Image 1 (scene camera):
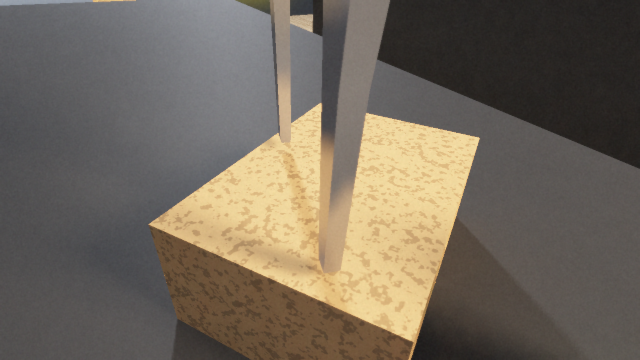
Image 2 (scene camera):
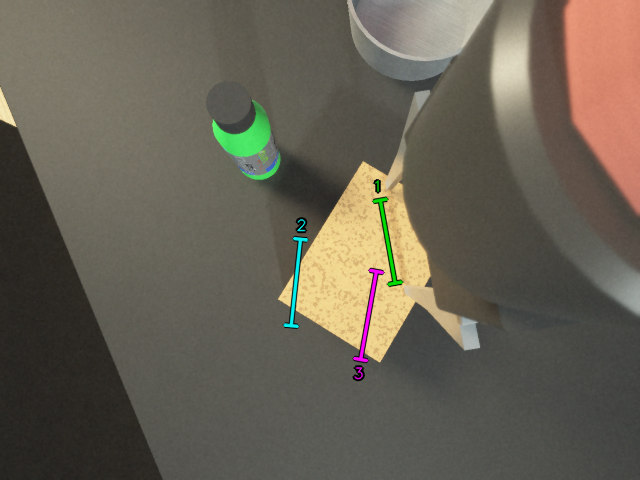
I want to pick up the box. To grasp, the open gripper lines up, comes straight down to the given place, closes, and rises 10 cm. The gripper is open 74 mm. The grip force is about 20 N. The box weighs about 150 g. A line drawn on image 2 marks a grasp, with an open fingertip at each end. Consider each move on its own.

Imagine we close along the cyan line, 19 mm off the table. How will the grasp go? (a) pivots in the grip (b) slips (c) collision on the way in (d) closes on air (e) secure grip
b

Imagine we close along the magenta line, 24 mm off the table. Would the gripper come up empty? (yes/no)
yes

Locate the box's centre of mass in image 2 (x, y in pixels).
(366, 260)
